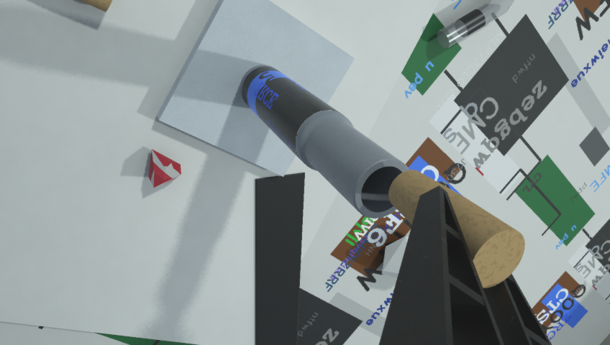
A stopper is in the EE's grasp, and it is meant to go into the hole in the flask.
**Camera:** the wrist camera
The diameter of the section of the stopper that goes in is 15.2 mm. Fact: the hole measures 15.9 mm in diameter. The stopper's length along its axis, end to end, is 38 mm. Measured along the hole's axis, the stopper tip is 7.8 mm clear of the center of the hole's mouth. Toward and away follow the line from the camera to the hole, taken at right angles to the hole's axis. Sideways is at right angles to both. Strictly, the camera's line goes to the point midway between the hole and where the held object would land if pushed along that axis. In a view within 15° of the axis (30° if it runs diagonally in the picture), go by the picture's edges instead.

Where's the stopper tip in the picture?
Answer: [406, 188]
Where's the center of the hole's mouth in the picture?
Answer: [383, 189]
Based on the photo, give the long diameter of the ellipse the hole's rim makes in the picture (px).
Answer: 51 px
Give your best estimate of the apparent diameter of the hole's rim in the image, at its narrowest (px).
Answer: 38 px
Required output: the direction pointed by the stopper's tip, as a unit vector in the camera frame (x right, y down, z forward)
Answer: [-0.40, -0.41, 0.82]
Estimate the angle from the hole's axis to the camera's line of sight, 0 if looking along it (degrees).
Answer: 41.5 degrees
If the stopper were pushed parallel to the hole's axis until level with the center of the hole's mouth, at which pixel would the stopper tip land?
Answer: [392, 178]
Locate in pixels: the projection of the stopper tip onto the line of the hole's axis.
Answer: [397, 201]
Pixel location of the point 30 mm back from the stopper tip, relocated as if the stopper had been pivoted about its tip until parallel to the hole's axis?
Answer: [473, 241]
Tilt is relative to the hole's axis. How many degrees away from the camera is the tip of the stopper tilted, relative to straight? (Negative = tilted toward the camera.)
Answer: -1.6°
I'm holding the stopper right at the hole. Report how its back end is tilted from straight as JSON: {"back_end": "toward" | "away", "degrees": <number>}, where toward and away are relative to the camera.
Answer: {"back_end": "away", "degrees": 1.6}
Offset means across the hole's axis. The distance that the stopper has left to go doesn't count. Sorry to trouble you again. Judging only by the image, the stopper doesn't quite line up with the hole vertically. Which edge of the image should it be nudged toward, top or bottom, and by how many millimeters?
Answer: Bottom, 4.6 mm
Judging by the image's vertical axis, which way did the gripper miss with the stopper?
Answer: Up
